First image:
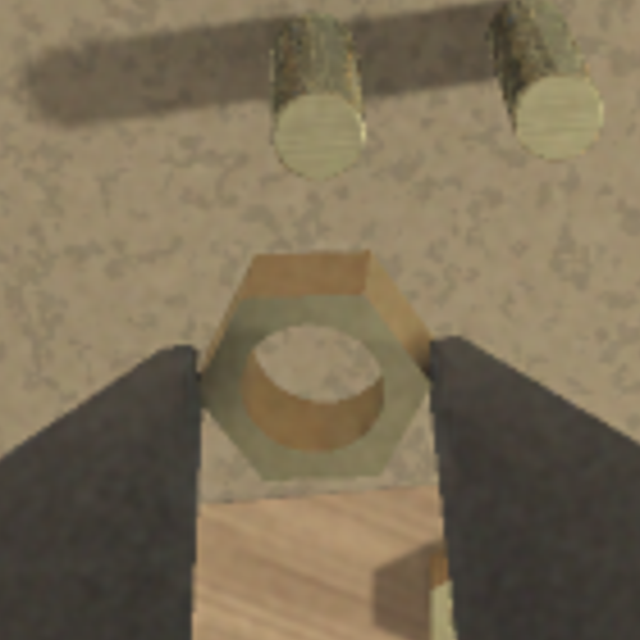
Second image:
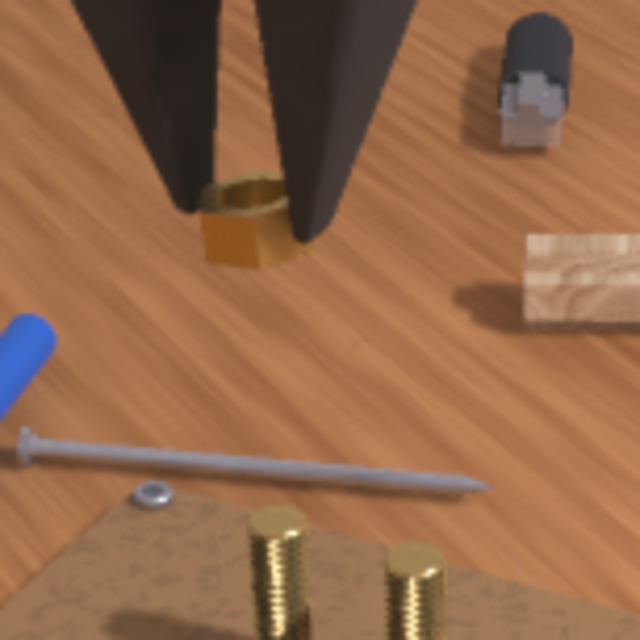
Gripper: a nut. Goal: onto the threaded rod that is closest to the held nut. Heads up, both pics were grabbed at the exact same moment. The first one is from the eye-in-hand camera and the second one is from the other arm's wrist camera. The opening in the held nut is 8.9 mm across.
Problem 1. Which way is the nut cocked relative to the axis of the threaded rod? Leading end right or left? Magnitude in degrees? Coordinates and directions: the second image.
right, 4.8 deg
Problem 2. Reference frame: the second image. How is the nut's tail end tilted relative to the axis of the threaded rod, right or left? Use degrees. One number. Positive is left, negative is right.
4.8
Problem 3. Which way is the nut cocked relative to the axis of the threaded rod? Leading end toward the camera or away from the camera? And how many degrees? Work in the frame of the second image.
toward, 3.4 deg
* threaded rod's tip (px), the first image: (318, 137)
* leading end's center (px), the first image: (321, 341)
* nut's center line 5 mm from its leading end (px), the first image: (315, 376)
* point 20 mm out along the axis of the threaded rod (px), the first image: (322, 231)
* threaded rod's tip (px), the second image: (276, 520)
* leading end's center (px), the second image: (260, 246)
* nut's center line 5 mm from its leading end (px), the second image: (255, 207)
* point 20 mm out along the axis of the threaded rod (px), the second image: (269, 385)
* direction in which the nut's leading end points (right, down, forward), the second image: [0.11, 0.82, 0.56]
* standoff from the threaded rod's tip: 39 mm
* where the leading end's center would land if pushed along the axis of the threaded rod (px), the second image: (275, 518)
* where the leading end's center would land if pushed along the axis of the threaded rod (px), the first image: (314, 134)
